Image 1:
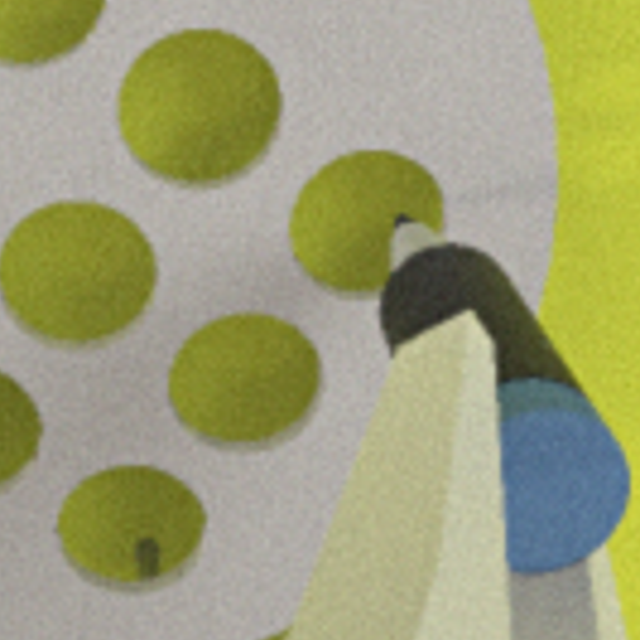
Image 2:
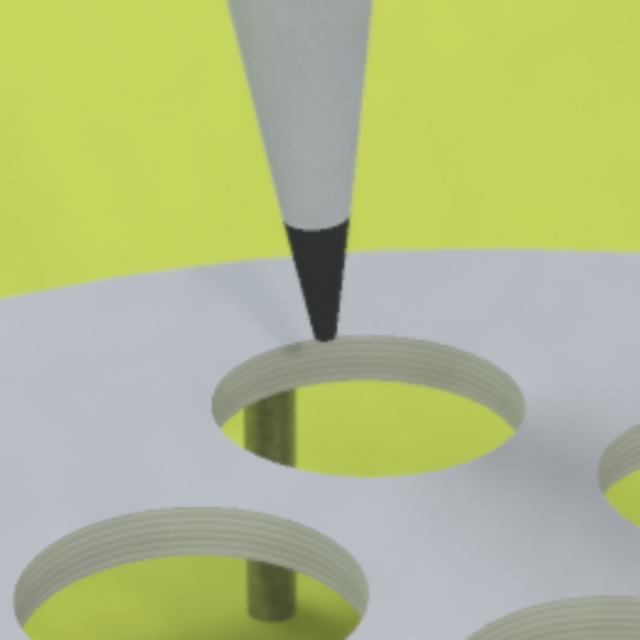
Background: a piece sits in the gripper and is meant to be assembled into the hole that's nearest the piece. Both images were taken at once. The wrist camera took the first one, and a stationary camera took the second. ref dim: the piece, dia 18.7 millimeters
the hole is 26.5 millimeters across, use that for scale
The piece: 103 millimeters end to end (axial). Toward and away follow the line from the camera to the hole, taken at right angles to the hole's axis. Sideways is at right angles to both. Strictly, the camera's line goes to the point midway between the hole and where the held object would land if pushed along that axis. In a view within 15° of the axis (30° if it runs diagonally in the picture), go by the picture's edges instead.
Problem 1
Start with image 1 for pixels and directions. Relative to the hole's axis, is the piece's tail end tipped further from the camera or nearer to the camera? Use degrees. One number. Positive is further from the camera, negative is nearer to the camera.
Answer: -5.4

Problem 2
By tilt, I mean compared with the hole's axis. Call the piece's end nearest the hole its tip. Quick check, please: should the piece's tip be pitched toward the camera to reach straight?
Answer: Yes

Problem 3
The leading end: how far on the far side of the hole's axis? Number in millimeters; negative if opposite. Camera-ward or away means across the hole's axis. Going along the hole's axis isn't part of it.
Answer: -0.5
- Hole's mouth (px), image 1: (369, 226)
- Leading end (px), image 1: (400, 219)
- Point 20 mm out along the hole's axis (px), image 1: (391, 273)
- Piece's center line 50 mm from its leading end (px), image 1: (454, 323)
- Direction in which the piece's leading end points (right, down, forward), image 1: [-0.17, -0.19, 0.97]
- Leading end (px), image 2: (325, 336)
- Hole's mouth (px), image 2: (368, 402)
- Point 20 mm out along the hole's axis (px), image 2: (371, 173)
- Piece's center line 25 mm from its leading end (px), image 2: (304, 48)
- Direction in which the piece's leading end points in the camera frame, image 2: [0.07, 0.76, 0.65]
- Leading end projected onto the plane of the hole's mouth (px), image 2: (325, 383)
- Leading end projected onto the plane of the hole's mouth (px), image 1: (396, 210)

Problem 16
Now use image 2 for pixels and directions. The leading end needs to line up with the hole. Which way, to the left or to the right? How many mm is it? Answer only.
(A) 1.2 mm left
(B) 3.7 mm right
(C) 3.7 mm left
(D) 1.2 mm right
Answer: B
